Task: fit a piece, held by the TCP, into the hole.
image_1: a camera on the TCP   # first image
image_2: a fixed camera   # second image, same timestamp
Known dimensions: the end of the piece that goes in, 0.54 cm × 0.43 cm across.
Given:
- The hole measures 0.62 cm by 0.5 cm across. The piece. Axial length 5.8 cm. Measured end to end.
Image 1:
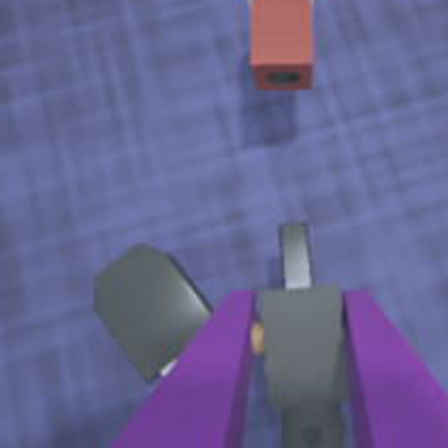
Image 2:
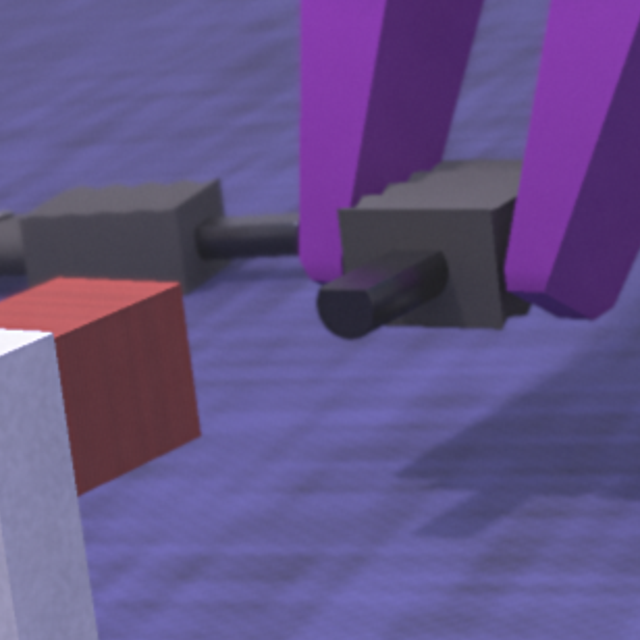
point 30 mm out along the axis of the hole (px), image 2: (365, 250)
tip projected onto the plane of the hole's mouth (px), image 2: (125, 410)
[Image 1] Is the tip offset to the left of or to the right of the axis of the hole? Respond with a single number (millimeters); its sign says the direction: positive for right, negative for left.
1
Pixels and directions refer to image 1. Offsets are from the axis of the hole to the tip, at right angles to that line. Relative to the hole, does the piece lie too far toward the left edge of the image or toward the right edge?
It lies too far toward the right edge.
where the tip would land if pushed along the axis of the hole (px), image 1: (289, 87)
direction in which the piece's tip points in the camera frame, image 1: [-0.10, -0.97, 0.23]
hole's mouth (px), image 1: (283, 78)
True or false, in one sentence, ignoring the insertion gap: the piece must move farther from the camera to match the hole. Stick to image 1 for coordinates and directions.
False, it must not move farther from the camera.
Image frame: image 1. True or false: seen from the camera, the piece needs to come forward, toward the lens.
True
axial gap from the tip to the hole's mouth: 28 mm
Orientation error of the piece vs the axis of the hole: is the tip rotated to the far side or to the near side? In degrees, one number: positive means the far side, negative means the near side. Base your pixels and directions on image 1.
0
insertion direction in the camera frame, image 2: [-0.64, 0.30, -0.71]
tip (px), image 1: (292, 224)
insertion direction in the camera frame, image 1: [-0.03, -0.97, 0.23]
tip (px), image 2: (344, 307)
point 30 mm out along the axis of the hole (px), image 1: (286, 232)
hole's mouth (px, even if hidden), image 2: (129, 356)
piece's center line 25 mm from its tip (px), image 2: (495, 228)
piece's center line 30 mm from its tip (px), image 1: (308, 393)
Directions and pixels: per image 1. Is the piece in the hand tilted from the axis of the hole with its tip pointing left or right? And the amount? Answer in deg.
left, 4°
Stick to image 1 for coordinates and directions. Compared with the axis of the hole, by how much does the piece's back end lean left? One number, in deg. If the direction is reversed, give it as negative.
-4
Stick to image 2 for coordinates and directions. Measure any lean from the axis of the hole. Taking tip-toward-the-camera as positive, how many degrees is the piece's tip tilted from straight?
4 degrees
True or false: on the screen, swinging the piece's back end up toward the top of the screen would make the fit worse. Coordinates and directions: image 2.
True
